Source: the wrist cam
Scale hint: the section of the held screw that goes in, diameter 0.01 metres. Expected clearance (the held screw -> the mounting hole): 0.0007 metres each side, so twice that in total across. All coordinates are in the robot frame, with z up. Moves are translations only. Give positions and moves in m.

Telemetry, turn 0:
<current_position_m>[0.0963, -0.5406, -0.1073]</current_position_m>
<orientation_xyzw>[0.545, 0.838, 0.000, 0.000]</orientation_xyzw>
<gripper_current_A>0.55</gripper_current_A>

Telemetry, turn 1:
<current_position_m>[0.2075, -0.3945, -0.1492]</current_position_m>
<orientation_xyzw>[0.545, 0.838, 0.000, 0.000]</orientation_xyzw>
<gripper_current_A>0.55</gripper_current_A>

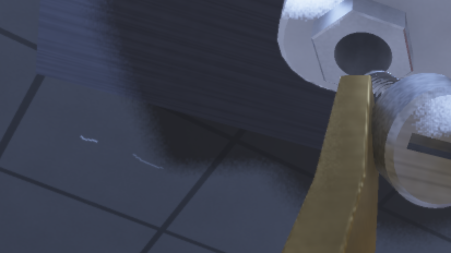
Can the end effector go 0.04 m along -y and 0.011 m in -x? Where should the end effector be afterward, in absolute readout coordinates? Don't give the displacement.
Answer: [0.1965, -0.4345, -0.1492]
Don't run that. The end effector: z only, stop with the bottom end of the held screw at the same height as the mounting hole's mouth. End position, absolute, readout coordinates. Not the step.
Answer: [0.2075, -0.3945, -0.1634]
